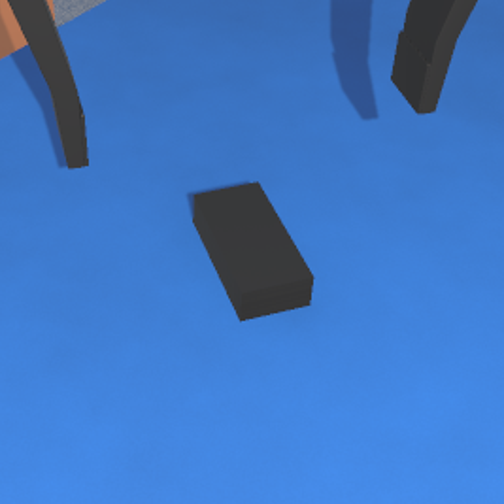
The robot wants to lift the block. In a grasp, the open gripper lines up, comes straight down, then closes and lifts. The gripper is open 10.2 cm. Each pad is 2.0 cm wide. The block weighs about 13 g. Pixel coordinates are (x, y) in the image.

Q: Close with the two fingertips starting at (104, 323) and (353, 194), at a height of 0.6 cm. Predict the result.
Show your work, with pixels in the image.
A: Way in: clear.
The fingers overlap it by 0.7 cm from their tips.
Width at the pads: 2.8 cm
Once gripped, the pads press on it head-on.
Weight: about 13 g
Center of mass: (249, 247), 0.1 cm horizontally from the middle of where it's gripped
The pads can hold that.
Answer: It's held firmly, and lifts cleanly.
